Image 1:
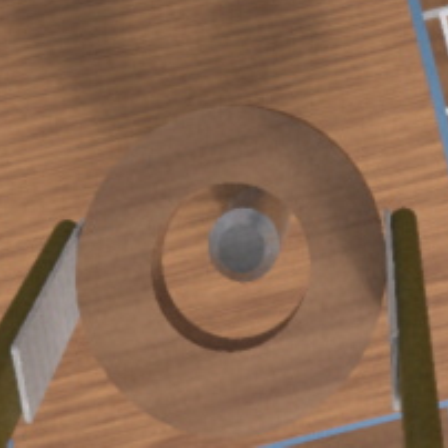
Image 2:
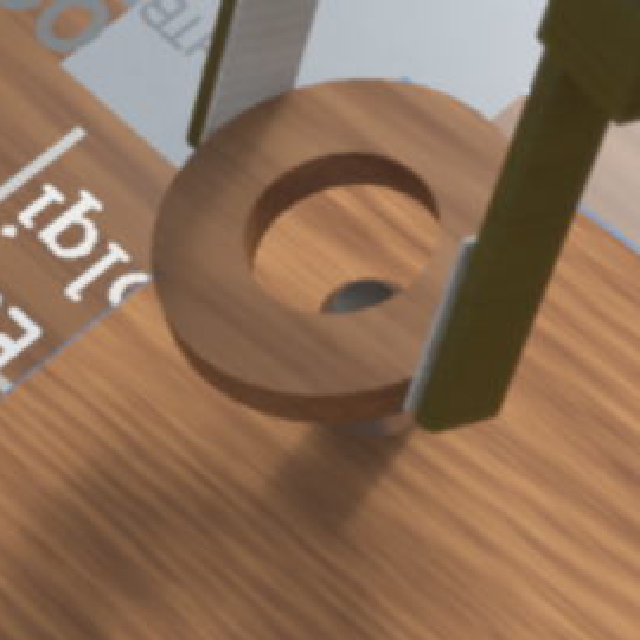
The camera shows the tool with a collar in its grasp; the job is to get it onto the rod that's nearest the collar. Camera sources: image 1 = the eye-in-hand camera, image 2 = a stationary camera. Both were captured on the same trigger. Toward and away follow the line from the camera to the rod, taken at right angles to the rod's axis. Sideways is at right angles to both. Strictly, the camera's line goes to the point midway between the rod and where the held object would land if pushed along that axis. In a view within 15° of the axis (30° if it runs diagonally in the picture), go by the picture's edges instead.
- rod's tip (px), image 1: (241, 248)
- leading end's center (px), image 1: (237, 256)
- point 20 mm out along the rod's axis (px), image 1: (217, 291)
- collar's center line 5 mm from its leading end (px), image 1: (231, 263)
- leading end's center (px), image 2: (349, 264)
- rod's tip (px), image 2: (365, 305)
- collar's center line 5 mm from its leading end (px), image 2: (342, 237)
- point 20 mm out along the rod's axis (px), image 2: (351, 195)
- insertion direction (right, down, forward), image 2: [0.11, 0.52, 0.85]
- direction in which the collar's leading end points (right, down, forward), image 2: [0.17, 0.48, 0.86]
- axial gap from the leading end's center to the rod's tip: 8 mm
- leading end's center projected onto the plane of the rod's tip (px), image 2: (355, 306)
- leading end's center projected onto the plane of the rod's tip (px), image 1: (245, 241)
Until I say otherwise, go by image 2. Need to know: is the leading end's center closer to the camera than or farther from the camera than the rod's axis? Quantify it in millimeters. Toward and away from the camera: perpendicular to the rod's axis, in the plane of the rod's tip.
0 mm
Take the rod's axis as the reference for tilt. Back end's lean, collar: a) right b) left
b
